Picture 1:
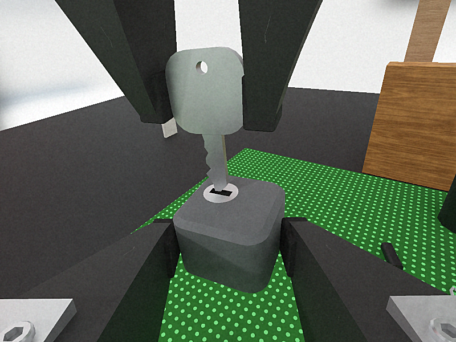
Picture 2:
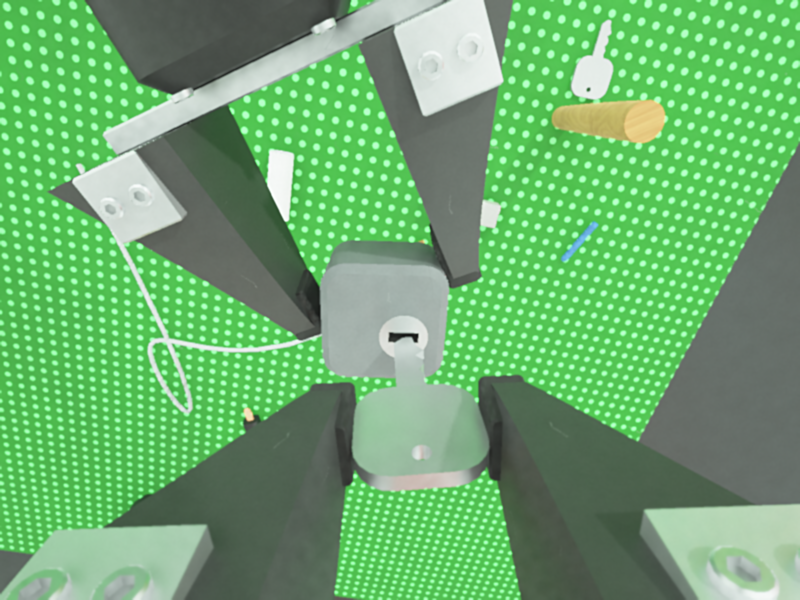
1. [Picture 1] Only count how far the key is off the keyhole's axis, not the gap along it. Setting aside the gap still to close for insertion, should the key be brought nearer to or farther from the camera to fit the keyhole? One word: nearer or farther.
nearer
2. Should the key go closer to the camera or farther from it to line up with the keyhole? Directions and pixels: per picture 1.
Closer
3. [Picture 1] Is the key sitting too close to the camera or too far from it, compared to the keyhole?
Too far
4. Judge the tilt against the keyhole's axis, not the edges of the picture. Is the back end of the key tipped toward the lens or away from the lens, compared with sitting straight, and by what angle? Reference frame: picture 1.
Away from the lens, 2°
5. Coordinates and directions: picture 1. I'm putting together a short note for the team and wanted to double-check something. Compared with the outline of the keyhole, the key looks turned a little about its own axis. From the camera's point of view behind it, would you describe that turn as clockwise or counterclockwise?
Counterclockwise
